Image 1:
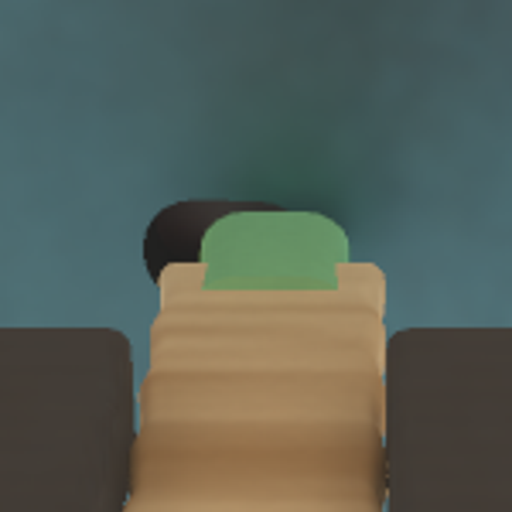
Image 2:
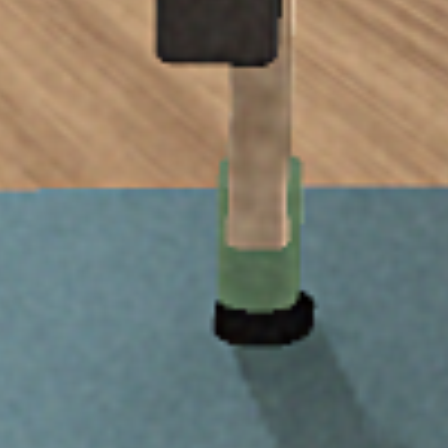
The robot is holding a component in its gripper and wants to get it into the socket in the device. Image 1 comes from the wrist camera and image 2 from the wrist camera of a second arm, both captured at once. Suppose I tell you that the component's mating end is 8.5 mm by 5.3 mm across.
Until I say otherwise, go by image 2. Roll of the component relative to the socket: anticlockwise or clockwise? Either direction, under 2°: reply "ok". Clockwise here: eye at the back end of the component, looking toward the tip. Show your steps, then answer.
Across its tip, its midline runs from (219, 287) to (297, 289)
Matched to the socket, that would run from (219, 287) to (297, 289)
So it's rolled about 0°
Final answer: ok

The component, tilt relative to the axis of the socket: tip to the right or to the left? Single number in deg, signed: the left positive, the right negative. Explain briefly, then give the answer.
Tip at (258, 288)
10 mm back along its center line: (261, 143)
If it were straight, that would be at (253, 145)
The difference has a component of 7.2 px to the right
At about 15.58 px/mm, that's 7.2 / 15.58 = 0.5 mm
Its back end leans asin(0.5 / 10) = 3° that way, so its tip points to the left
Final answer: 3

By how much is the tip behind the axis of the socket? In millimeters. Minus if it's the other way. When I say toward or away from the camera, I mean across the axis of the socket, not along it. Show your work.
Image 2: tip at (258, 288), socket at (264, 316)
Image 1: tip at (275, 252), socket at (227, 253)
Let g be the gap along the axis, d the offset away from image 2's camera, and s the offset to the right in image 2
s ≈ -0.3 mm
In image 2 it looks 1.8 mm out along the axis: 0.91 g + 0.41 d = 1.8
In image 1 it looks 2.6 mm across the axis (right is positive): 0.96 d + 0.29 s = 2.6
Solving: g = 0.7 mm, d = 2.8 mm
Final answer: 2.8

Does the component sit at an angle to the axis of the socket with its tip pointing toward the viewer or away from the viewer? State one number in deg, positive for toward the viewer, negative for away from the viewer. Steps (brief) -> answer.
Tip at (258, 288)
10 mm back along its center line: (261, 143)
If it were straight, that would be at (253, 145)
The difference has a component of 2.6 px away from the viewer
At about 5.65 px/mm, that's 2.6 / 5.65 = 0.5 mm
Its back end leans asin(0.5 / 10) = 3° that way, so its tip points toward the viewer
Final answer: 3
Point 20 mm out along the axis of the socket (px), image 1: (184, 422)
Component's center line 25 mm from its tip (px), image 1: (256, 496)
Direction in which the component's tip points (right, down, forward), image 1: [-0.02, -0.43, 0.90]
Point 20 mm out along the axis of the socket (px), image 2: (254, 22)
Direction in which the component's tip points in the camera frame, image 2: [-0.02, 0.92, 0.40]
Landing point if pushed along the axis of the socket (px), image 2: (258, 298)
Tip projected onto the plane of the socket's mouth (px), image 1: (276, 247)
